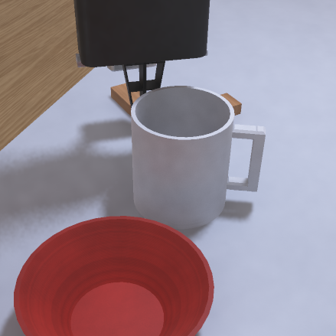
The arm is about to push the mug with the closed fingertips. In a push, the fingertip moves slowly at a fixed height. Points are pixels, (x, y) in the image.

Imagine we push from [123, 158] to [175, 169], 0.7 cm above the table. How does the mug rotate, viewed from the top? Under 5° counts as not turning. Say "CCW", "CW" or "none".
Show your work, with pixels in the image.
In the image, it goes mostly right.
The center of mass is at [187, 163]. Projected to the push's height, it's at [185, 191].
The push's line passes above the center of mass.
Pushing right, above the center of mass, turns it clockwise.
Answer: CW
